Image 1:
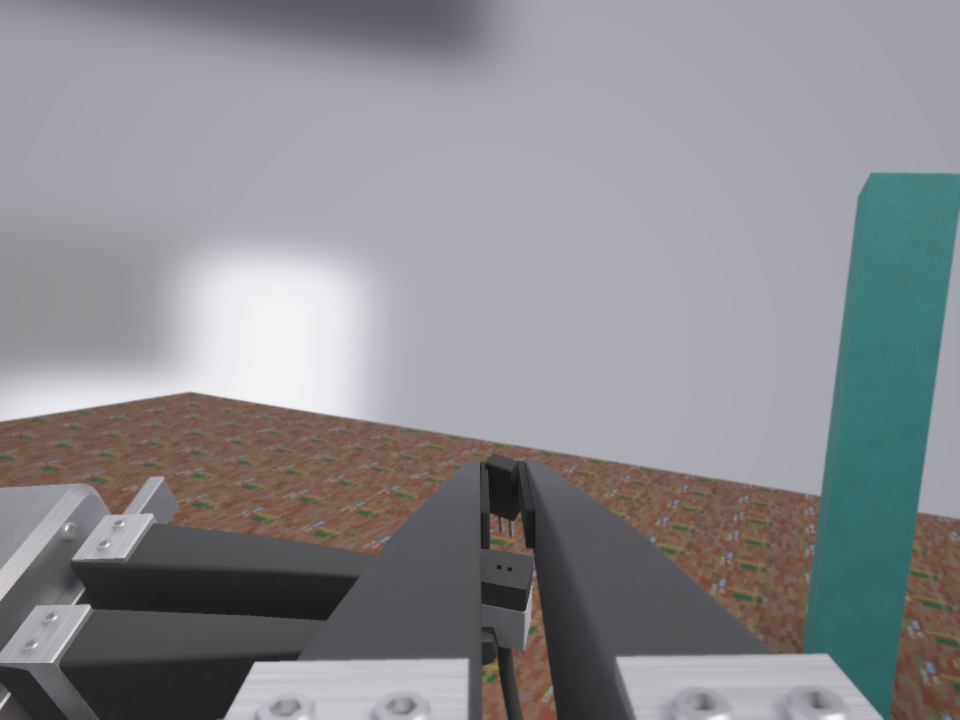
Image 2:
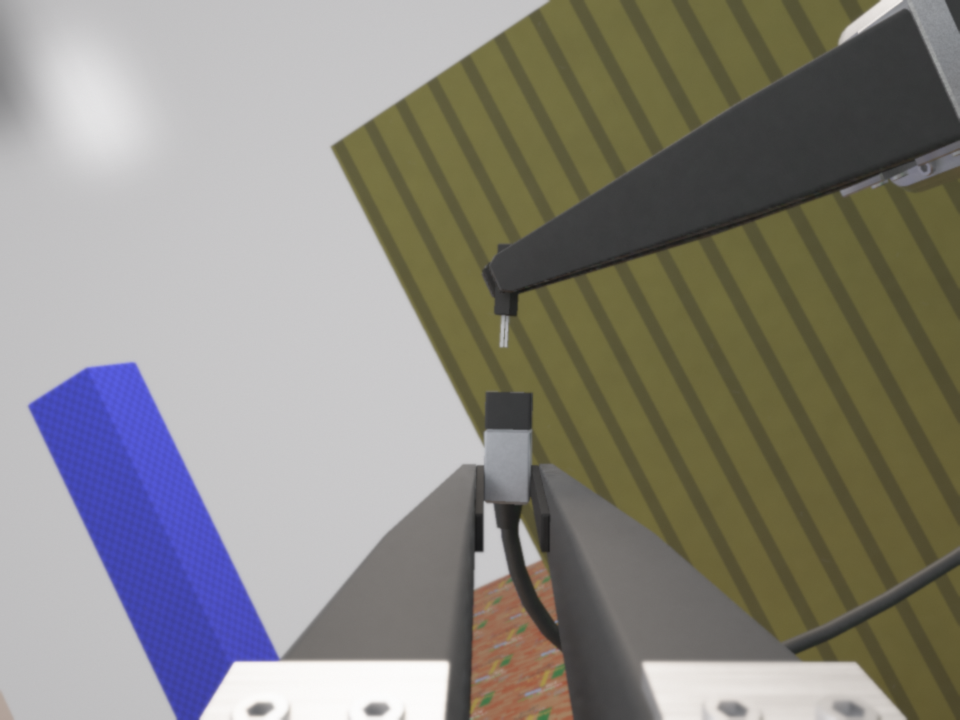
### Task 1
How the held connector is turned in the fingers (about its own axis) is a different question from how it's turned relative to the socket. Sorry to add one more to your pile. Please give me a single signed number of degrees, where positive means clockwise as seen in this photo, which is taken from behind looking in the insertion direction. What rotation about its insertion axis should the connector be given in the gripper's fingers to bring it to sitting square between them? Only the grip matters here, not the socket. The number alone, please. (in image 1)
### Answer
-28.3
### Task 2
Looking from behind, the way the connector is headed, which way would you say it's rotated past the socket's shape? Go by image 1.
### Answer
Clockwise.
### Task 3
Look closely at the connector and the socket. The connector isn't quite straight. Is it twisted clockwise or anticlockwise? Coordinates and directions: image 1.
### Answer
clockwise
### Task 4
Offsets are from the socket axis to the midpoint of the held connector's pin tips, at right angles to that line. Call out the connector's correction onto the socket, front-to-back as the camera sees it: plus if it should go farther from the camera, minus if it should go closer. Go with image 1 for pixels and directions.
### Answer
-1.5 mm
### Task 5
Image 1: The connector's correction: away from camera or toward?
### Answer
Toward the camera.
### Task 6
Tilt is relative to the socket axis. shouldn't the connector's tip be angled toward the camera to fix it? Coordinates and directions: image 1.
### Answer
yes
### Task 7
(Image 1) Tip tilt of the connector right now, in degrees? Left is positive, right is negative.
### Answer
-3.1°
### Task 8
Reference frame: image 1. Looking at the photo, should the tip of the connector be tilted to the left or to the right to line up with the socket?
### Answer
To the left.
